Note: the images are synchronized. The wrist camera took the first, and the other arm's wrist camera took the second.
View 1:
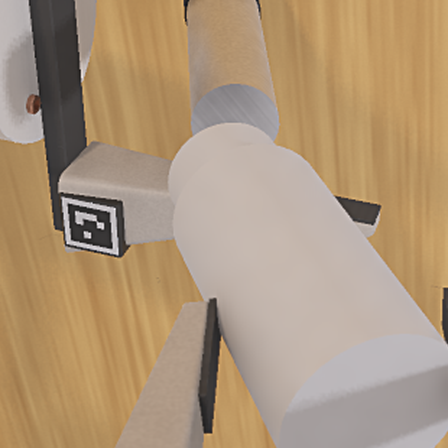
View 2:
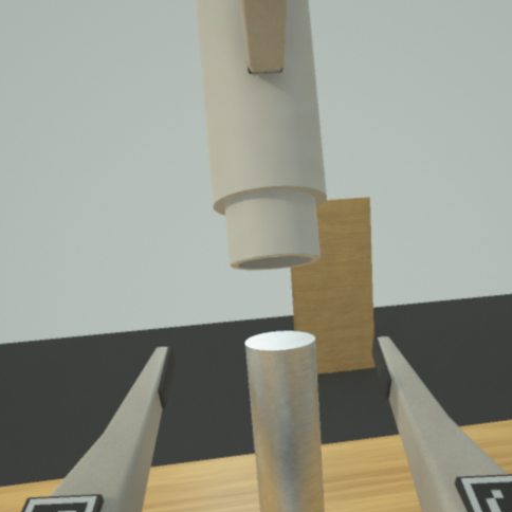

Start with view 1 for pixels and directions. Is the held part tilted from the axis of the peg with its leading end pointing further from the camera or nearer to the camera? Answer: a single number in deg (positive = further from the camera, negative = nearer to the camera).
-1
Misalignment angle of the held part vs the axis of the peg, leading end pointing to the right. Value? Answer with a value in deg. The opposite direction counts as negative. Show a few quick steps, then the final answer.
Leading end at (225, 174)
50 mm back along its center line: (314, 319)
If it were straight, that would be at (239, 332)
The difference has a component of 76.9 px to the right
At about 6.14 px/mm, that's 76.9 / 6.14 = 12.5 mm
Its tail end leans asin(12.5 / 50) = 14° that way, so its leading end points to the left
Final answer: -14
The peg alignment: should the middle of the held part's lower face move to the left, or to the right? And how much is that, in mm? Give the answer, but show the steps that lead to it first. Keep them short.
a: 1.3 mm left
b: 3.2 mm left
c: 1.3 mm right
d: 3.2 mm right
Leading end at (225, 174), peg at (235, 123)
Gap along the axis ≈ 21.6 mm
Pushed straight on, it lands at (220, 124)
Its miss has a component of 14.9 px to the left
Scale that way ≈ 4.6 px/mm
Offset = 14.9 / 4.6 = 3.2 mm
Final answer: d
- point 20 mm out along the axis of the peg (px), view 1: (240, 170)
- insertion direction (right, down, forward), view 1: [-0.14, -0.56, 0.82]
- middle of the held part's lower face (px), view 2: (275, 263)
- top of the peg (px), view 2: (280, 340)
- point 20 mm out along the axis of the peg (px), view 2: (275, 267)
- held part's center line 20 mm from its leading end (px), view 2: (268, 187)
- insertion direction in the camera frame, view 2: [0.07, 0.97, 0.21]
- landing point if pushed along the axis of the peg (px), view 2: (280, 343)
